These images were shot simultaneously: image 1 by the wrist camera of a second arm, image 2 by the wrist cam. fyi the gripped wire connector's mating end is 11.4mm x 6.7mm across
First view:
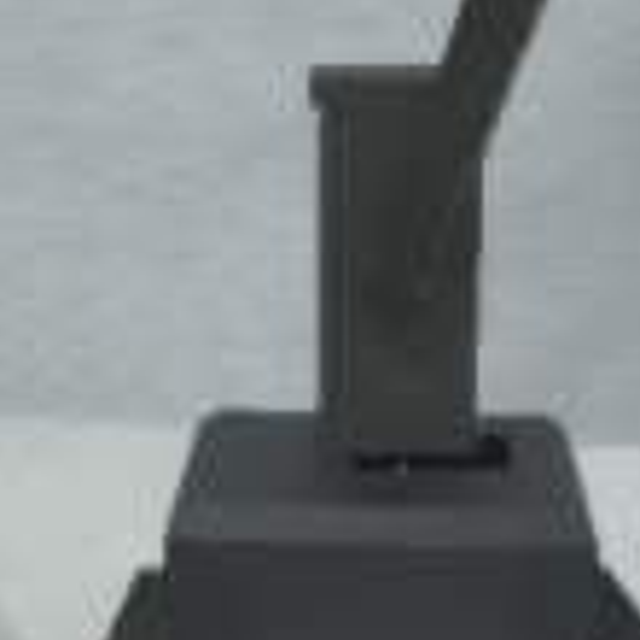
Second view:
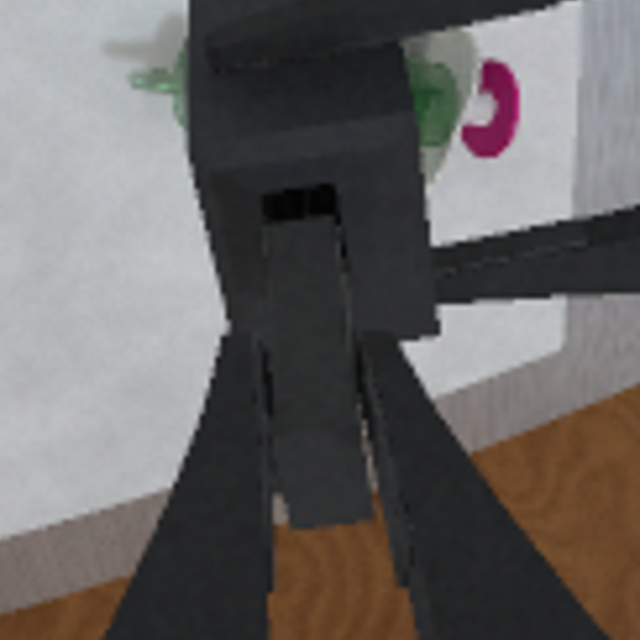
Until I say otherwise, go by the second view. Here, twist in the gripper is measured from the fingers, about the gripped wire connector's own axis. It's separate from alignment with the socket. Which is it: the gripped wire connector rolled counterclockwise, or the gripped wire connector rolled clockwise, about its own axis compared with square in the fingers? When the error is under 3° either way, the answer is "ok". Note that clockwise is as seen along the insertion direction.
counterclockwise
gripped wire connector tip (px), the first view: [394, 438]
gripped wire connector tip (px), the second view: [307, 261]
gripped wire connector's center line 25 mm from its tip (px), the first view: [401, 100]
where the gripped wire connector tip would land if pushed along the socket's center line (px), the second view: [307, 256]
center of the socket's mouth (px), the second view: [305, 235]
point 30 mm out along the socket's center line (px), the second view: [325, 481]
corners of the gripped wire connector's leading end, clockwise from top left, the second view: [263, 222], [334, 212], [349, 299], [281, 308]
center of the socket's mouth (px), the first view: [431, 450]
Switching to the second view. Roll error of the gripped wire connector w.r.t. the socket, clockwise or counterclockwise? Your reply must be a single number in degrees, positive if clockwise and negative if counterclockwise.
0
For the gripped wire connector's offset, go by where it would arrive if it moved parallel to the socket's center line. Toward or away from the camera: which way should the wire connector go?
Toward the camera
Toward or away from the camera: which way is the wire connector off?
Away from the camera
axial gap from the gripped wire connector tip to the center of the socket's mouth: 0.8 mm
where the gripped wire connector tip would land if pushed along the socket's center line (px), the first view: [394, 448]
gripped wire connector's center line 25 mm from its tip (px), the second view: [322, 462]
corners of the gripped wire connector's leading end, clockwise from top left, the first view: [319, 420], [469, 422], [474, 457], [315, 454]
